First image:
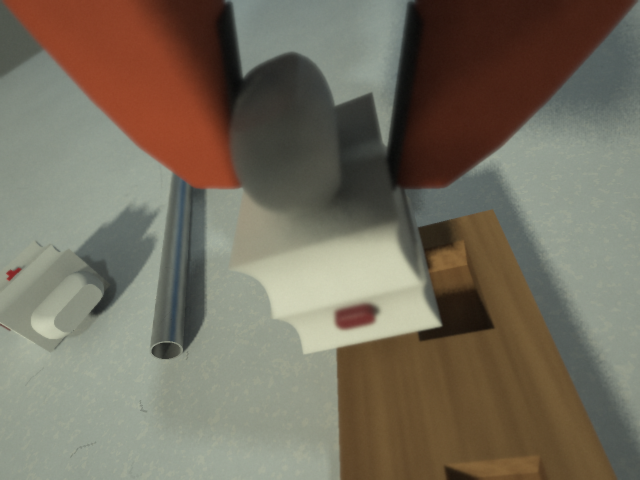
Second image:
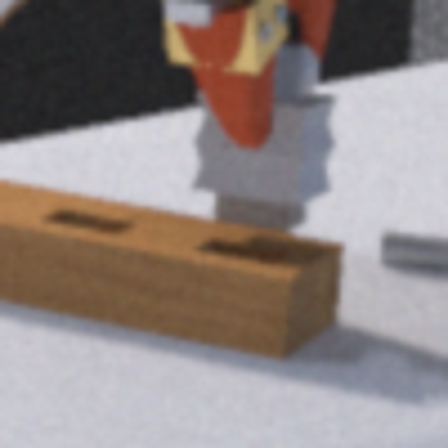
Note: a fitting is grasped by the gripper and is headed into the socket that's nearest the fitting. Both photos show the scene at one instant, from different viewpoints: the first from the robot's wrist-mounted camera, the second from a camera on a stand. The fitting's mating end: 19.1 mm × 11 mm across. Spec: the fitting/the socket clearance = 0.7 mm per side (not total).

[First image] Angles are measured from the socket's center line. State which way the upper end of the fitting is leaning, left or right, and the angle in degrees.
Left, 3 degrees
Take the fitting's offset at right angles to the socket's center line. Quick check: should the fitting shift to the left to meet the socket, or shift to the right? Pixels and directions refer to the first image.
It should shift to the right.
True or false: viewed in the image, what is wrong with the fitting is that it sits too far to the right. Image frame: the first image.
False
